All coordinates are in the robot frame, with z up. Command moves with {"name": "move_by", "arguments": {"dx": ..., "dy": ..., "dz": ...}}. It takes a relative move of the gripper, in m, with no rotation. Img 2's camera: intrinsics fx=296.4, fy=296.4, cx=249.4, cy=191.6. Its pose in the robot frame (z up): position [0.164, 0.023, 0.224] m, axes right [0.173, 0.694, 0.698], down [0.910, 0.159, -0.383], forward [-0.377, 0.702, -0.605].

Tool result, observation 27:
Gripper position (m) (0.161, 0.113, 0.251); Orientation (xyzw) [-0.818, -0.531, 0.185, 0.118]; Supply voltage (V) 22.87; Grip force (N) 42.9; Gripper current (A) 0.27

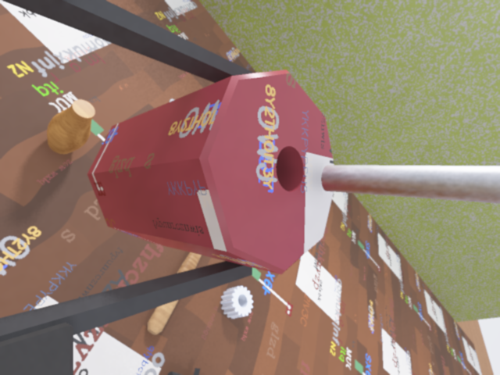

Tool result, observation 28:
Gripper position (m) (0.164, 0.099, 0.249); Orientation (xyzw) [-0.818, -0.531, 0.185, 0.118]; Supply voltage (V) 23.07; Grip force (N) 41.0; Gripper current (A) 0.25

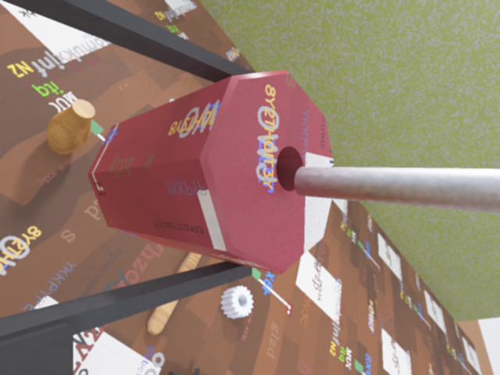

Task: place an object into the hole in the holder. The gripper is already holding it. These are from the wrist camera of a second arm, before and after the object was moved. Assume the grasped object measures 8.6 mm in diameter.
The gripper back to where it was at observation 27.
{"name": "move_by", "arguments": {"dx": -0.003, "dy": 0.014, "dz": 0.002}}
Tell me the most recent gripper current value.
0.25 A
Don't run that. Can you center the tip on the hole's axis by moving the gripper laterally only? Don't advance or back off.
{"name": "move_by", "arguments": {"dx": -0.004, "dy": -0.001, "dz": 0.001}}
